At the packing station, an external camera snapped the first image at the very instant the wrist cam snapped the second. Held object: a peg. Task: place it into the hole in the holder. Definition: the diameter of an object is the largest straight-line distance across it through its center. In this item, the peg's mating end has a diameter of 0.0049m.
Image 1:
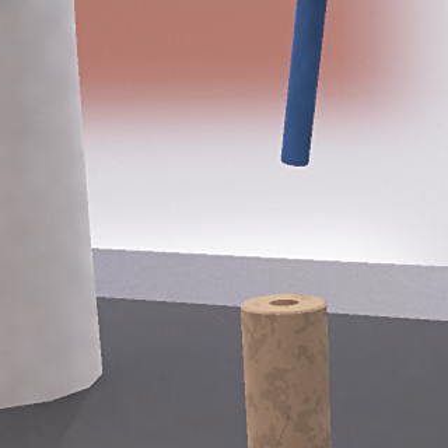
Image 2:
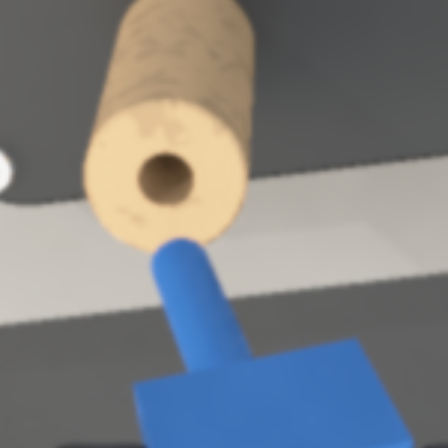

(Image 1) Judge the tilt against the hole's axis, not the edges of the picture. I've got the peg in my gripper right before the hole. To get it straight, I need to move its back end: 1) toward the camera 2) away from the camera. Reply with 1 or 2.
2

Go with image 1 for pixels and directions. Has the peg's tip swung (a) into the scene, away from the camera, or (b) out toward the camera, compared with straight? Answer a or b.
a

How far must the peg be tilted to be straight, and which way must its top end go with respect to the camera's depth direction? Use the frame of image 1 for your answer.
8.3 degrees, top end away from the camera

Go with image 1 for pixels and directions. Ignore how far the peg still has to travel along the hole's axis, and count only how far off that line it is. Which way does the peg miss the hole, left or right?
right

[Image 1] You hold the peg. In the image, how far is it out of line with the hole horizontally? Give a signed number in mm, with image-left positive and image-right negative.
-2.8 mm

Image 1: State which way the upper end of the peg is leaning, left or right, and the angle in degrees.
Right, 8.2 degrees

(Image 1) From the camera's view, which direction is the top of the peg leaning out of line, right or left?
Right
